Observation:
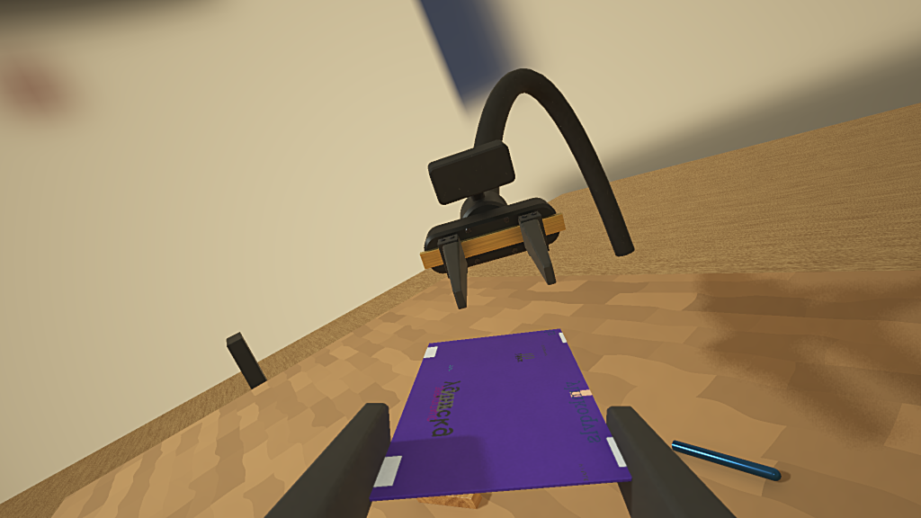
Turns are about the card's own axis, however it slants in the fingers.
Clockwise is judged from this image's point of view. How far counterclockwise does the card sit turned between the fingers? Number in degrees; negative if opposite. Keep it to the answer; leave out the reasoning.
7
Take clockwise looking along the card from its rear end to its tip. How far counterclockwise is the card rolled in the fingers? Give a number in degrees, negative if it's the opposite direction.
7
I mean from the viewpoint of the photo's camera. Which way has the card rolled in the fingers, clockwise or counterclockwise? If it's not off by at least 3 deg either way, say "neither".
Counterclockwise
